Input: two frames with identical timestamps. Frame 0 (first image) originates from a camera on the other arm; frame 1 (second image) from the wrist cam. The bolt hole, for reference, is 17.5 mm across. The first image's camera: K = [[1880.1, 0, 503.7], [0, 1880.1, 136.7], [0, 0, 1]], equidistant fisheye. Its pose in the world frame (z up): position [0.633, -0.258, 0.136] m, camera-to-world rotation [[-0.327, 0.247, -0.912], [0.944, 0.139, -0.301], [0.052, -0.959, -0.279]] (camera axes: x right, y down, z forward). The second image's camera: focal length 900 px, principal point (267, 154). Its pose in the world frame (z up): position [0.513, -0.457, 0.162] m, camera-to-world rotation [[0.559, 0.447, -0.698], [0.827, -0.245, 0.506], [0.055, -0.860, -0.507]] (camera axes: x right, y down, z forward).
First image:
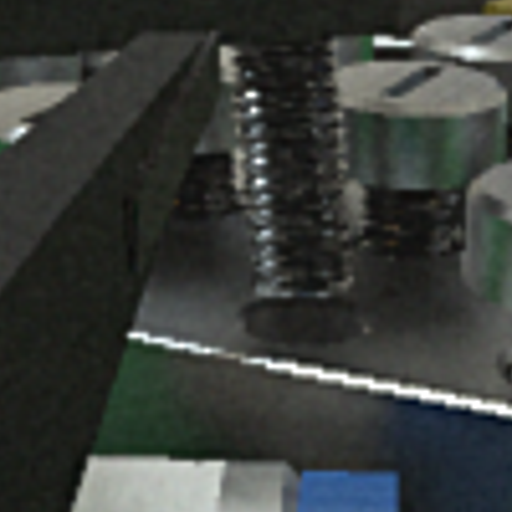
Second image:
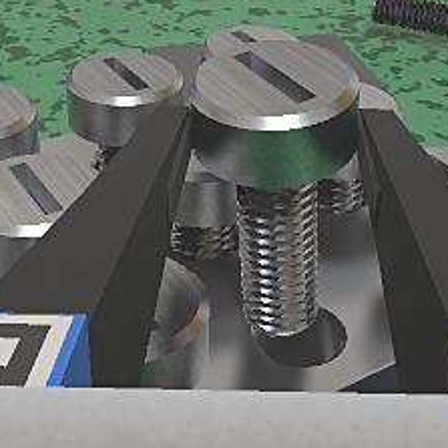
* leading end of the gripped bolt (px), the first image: (303, 283)
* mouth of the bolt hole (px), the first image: (304, 318)
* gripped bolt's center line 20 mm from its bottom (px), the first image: (291, 153)
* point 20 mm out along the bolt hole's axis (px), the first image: (306, 188)
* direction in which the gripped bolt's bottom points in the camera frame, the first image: [0.06, 0.97, 0.25]
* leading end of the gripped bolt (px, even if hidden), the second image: (280, 311)
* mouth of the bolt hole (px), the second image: (299, 333)
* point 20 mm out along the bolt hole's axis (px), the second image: (306, 257)
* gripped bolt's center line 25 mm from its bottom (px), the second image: (277, 219)
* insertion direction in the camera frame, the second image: [-0.06, 0.86, 0.51]
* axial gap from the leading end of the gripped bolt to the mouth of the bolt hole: 3.7 mm
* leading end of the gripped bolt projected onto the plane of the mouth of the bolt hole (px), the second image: (279, 325)
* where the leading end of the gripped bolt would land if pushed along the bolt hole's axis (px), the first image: (303, 306)

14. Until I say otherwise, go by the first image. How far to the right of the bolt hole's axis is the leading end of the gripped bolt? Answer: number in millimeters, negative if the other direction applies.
-0.2

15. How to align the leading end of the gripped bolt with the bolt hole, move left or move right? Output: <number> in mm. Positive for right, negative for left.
0.2

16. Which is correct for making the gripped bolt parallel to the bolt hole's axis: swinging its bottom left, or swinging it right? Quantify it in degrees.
6° left

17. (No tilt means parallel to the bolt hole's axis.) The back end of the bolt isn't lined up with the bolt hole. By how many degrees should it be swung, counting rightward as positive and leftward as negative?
+6°

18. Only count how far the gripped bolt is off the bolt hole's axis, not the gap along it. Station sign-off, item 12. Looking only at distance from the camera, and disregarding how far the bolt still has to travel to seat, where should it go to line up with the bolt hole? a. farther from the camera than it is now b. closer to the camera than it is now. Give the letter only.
b

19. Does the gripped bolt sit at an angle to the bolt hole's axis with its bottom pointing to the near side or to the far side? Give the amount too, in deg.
2° to the near side
